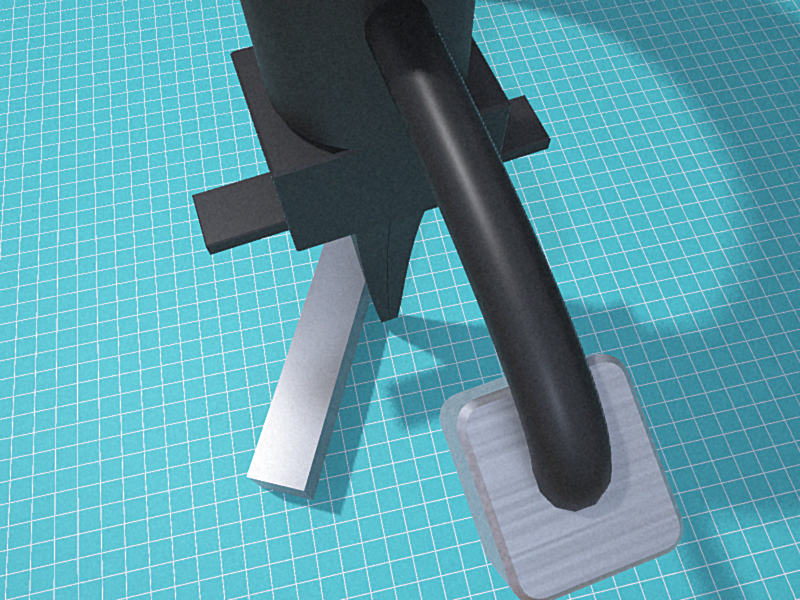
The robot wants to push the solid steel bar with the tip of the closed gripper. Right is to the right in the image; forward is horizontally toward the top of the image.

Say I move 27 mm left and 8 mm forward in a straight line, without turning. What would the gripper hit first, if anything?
The solid steel bar
